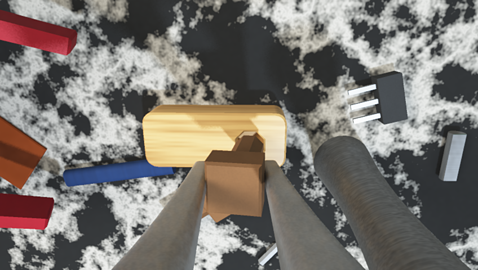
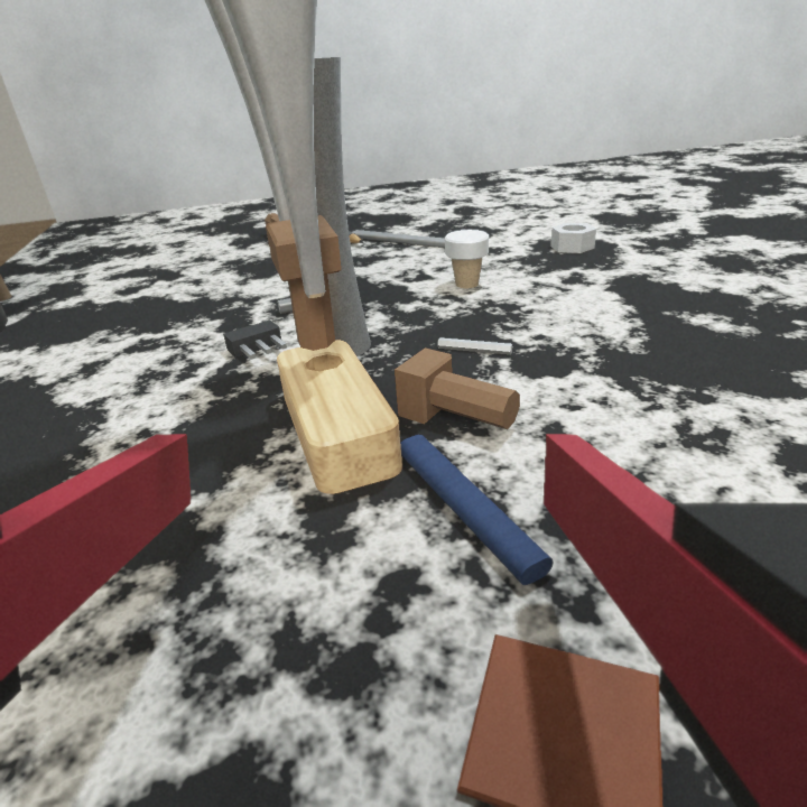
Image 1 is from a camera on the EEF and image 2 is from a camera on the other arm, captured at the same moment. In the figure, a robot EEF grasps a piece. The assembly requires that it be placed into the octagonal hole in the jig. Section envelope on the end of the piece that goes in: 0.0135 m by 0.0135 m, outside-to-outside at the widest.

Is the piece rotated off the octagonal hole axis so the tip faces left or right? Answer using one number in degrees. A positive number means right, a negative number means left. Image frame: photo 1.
6
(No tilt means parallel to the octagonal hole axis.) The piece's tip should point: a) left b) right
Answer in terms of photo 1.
a
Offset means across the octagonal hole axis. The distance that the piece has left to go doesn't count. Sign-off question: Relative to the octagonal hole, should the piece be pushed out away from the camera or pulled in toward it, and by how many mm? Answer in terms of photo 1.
Out away from the camera, 1.5 mm
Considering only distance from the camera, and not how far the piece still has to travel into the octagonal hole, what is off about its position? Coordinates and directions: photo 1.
It is too close to the camera
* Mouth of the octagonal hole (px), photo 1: [250, 145]
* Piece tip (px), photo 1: [249, 148]
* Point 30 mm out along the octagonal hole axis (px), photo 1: [248, 168]
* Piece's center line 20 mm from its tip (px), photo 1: [243, 164]
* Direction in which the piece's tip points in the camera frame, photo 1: [0.17, -0.30, 0.94]
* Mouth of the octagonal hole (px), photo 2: [323, 361]
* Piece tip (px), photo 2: [316, 340]
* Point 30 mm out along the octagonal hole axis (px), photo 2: [312, 287]
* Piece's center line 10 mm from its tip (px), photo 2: [313, 317]
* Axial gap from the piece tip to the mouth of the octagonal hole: 9.3 mm
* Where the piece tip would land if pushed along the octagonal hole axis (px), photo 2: [319, 362]
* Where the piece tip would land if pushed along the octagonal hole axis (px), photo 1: [249, 142]
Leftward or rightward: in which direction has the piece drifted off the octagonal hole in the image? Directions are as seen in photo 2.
Leftward
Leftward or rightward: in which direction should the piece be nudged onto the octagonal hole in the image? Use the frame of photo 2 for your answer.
Rightward
